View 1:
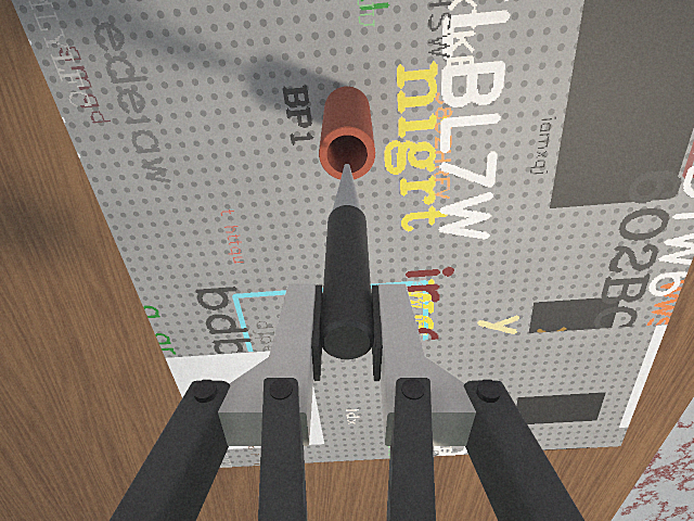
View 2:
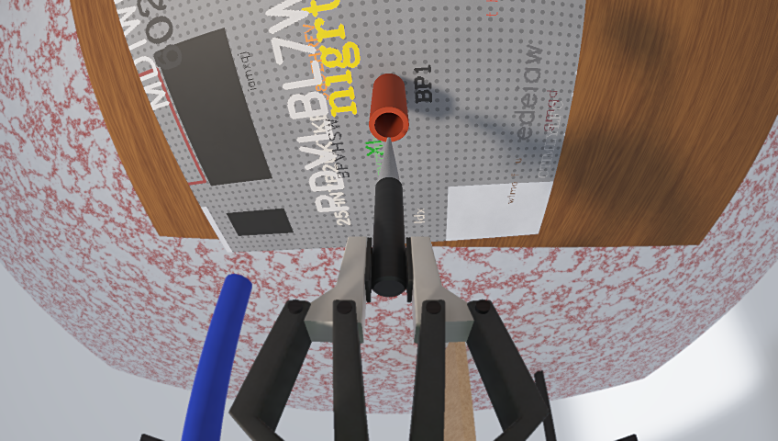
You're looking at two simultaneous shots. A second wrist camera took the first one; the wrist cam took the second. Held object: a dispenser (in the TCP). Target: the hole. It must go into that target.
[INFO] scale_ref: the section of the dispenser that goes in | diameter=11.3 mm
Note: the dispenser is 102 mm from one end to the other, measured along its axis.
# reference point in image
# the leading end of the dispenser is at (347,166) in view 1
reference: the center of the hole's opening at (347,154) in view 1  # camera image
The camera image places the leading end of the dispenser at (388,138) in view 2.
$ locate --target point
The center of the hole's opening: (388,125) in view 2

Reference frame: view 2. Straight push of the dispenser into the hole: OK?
Yes. It's lined up and straight, so guide it straight in.
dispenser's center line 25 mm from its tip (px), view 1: (347,193)
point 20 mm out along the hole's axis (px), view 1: (347,173)
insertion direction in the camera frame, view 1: [0.00, -0.57, 0.82]
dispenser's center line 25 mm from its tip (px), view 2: (388,162)
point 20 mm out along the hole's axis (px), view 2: (388,141)
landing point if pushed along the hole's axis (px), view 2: (388,126)
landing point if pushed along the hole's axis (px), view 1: (347,152)
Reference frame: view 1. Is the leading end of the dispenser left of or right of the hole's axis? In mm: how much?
0.0 mm
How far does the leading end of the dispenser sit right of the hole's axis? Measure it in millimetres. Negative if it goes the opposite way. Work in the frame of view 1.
0.0
